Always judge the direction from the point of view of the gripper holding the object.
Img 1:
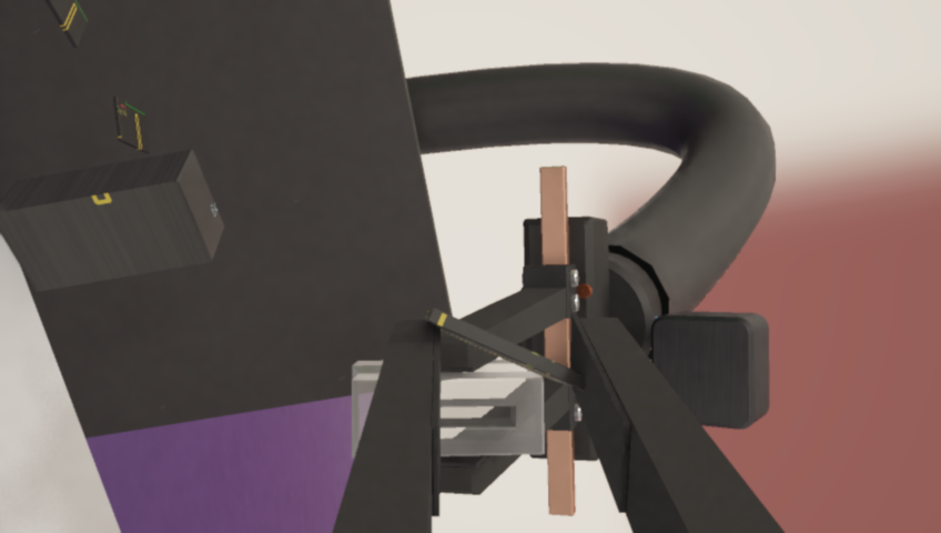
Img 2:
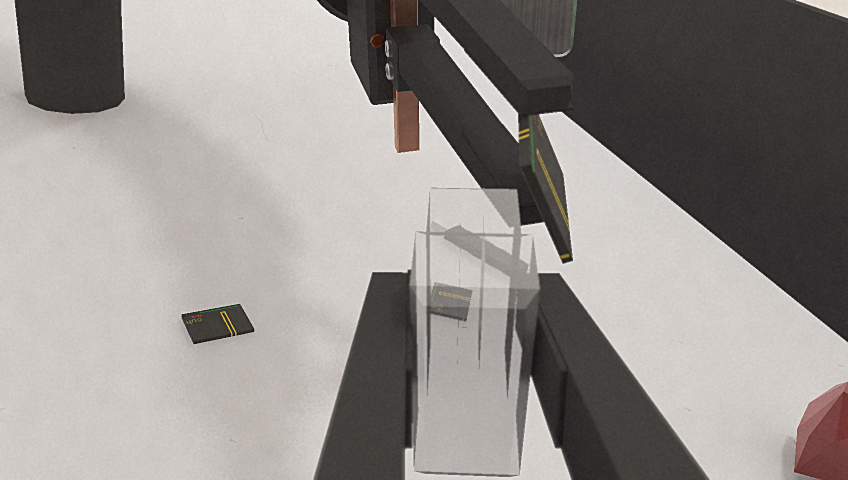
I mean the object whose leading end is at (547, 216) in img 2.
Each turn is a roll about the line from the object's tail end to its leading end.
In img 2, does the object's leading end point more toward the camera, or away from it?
Toward
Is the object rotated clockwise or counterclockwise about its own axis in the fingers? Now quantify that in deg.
Clockwise, 24°
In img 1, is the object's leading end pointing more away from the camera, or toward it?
Away
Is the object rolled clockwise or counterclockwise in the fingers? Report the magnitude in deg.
Clockwise, 24°
